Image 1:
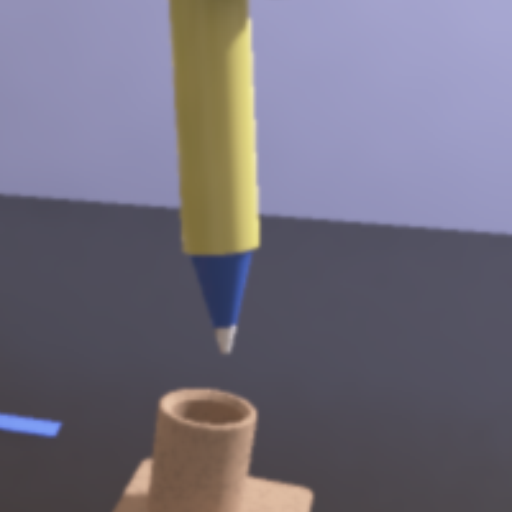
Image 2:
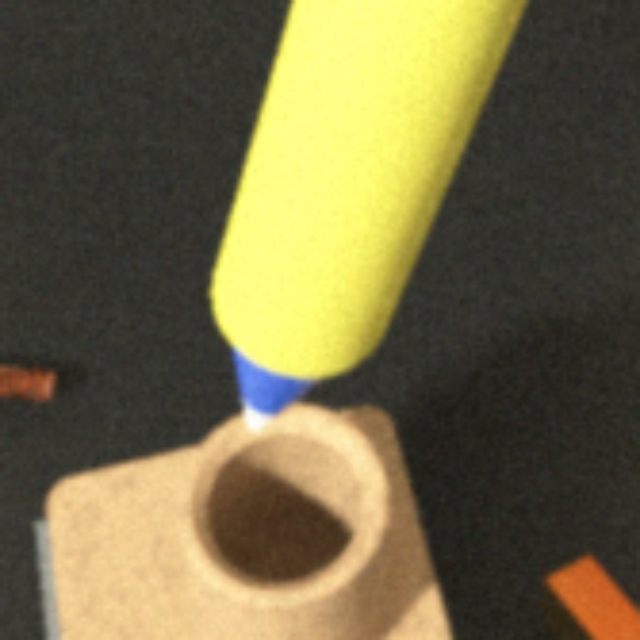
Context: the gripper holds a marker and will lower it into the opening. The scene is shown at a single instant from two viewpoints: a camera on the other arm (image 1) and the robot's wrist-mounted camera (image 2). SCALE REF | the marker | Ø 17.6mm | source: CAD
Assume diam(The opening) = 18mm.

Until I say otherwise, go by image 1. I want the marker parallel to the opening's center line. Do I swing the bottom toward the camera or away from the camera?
Away

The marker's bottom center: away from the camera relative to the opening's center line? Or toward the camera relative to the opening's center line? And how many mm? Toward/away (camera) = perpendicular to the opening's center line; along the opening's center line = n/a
1.8 mm toward

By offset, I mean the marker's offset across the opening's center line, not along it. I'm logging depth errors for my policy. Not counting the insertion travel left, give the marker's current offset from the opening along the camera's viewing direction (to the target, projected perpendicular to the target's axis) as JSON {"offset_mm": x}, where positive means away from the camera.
{"offset_mm": -1.8}

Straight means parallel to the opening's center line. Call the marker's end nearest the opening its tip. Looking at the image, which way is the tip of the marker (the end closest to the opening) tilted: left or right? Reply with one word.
right

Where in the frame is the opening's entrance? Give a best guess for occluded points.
x=207, y=407

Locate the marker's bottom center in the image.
x=225, y=351

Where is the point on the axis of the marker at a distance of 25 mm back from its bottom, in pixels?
x=220, y=250

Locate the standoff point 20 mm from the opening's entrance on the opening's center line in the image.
x=218, y=332

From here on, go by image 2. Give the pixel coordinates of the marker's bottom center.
x=256, y=423

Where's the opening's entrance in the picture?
x=284, y=498

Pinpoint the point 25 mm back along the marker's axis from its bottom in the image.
x=300, y=299

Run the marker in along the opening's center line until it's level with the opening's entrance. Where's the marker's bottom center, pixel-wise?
x=259, y=492

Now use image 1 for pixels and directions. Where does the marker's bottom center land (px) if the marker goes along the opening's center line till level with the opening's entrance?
x=217, y=411
